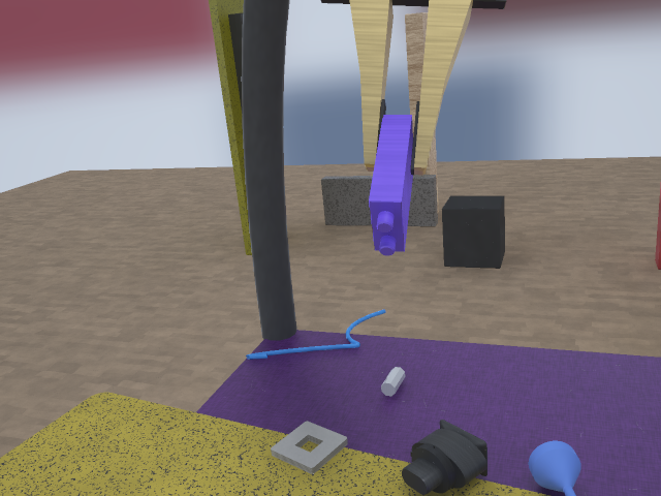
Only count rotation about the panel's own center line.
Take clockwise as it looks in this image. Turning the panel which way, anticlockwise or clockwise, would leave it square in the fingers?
clockwise
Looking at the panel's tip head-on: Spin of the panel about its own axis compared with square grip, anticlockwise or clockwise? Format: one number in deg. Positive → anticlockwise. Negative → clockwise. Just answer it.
4
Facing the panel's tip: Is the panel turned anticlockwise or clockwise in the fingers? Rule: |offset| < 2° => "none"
anticlockwise
